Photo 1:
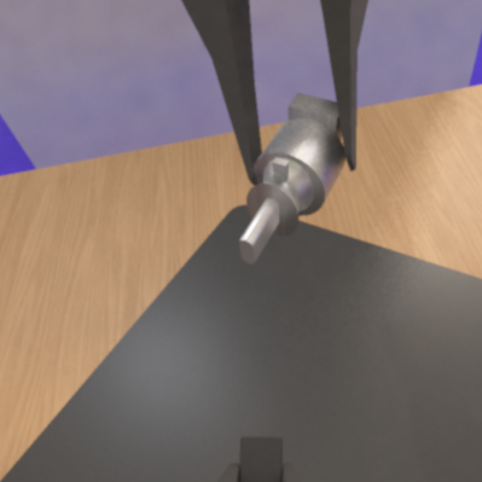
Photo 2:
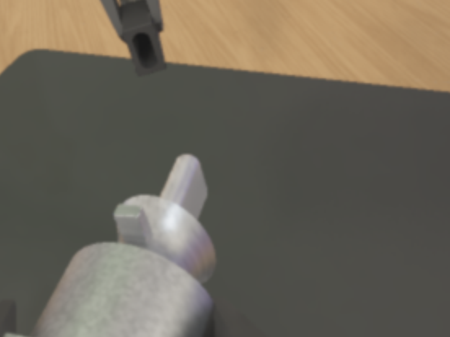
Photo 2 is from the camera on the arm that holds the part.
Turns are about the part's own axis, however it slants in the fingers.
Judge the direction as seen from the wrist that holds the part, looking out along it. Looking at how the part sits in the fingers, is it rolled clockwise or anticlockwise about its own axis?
anticlockwise
